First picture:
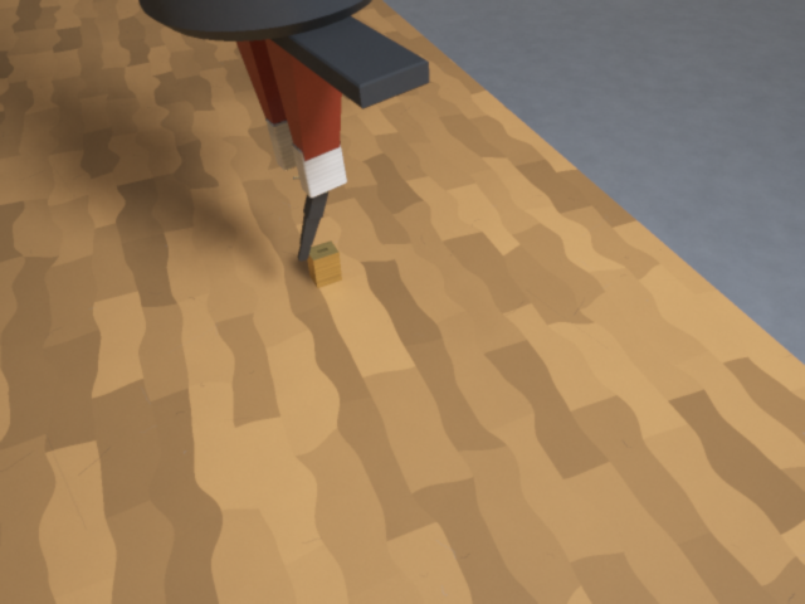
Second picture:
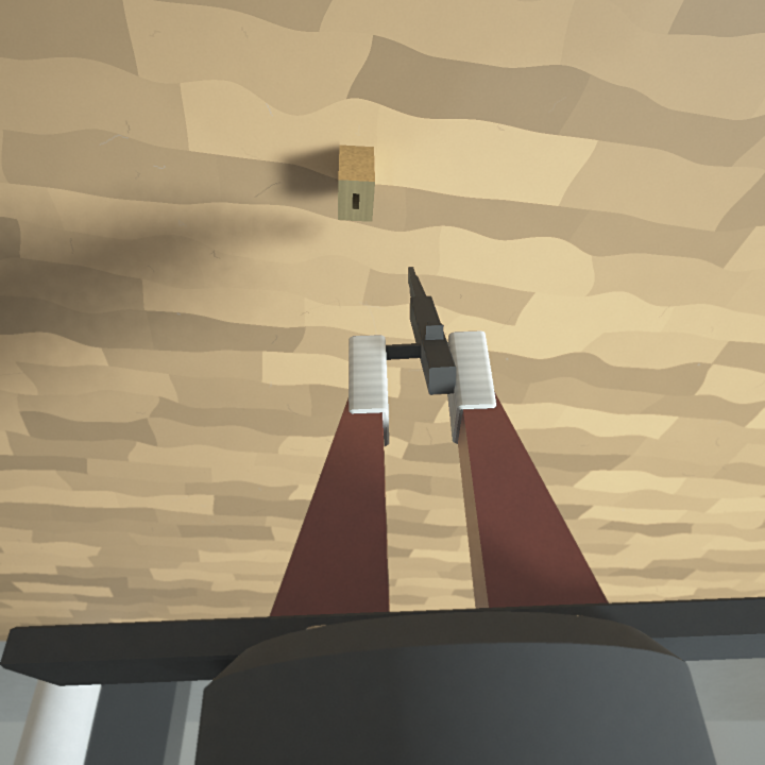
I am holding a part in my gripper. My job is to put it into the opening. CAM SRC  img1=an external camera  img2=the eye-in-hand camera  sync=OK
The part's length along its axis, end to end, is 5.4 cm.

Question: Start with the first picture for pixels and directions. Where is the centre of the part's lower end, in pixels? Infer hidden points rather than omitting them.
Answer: (302, 260)
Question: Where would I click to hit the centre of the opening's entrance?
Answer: (322, 250)
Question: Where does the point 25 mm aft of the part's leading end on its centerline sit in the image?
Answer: (314, 207)
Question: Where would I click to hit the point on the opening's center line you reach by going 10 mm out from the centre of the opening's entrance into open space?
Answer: (320, 232)
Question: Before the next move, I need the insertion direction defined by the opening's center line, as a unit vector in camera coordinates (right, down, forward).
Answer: [0.01, 0.72, 0.70]
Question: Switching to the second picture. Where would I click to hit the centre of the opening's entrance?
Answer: (355, 201)
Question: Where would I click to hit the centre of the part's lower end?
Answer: (410, 272)
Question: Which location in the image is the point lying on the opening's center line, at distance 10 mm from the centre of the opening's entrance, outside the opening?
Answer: (355, 224)
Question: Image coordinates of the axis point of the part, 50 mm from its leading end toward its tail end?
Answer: (439, 370)
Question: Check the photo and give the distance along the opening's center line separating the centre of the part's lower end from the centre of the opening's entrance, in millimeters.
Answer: 11 mm
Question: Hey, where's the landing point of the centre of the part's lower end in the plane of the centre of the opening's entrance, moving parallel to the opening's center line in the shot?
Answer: (407, 246)
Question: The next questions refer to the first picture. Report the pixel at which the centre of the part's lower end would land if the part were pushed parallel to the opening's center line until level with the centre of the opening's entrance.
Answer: (305, 280)
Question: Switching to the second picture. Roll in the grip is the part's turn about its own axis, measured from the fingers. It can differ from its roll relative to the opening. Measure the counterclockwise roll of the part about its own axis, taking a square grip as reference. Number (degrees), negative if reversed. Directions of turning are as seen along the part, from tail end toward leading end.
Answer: -1
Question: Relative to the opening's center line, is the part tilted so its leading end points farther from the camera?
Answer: Yes
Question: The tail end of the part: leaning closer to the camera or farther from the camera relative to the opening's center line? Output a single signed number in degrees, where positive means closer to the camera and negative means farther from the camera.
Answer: 18
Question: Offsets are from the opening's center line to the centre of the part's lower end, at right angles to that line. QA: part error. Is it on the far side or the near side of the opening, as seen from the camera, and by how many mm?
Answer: Far side, 15 mm
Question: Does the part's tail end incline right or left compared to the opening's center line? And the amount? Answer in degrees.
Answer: Right, 4 deg
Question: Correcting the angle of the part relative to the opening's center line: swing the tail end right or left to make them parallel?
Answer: Left
